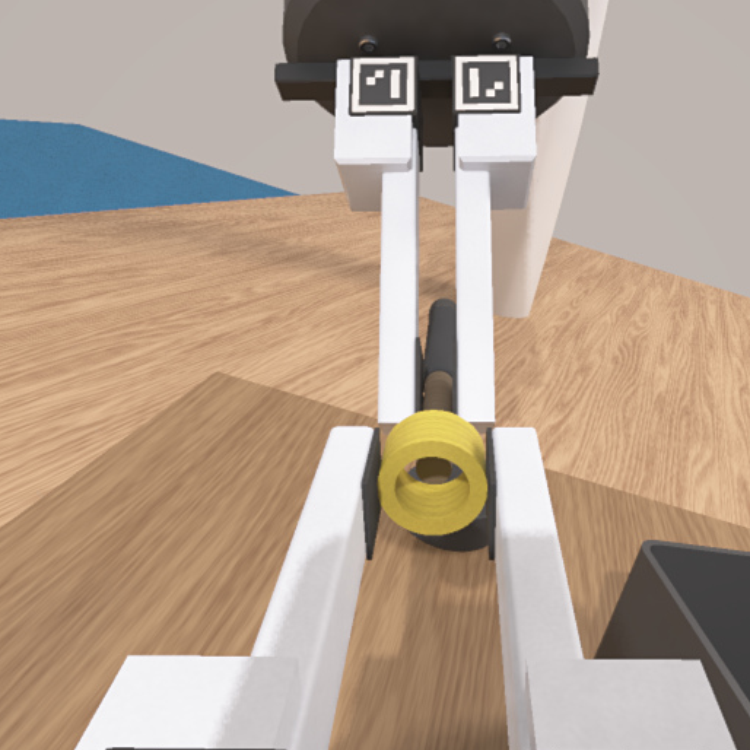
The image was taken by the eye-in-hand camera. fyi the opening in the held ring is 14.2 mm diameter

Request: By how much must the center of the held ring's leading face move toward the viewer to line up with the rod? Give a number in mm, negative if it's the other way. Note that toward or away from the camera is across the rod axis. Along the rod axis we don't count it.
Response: -3.5
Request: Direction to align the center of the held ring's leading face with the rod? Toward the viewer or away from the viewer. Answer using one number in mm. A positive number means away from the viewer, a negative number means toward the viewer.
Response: 3.5
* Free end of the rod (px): [433, 469]
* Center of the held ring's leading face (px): [434, 455]
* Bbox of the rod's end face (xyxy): [415, 453, 451, 484]
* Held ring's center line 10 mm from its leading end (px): [432, 480]
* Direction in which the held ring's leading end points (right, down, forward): [0.02, -0.41, 0.91]
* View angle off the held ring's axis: 30°
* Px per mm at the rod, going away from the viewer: 4.2
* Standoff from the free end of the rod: 0.3 mm
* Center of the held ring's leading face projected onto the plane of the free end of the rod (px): [434, 454]
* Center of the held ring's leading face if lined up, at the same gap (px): [433, 469]
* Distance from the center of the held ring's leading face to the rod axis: 3.5 mm
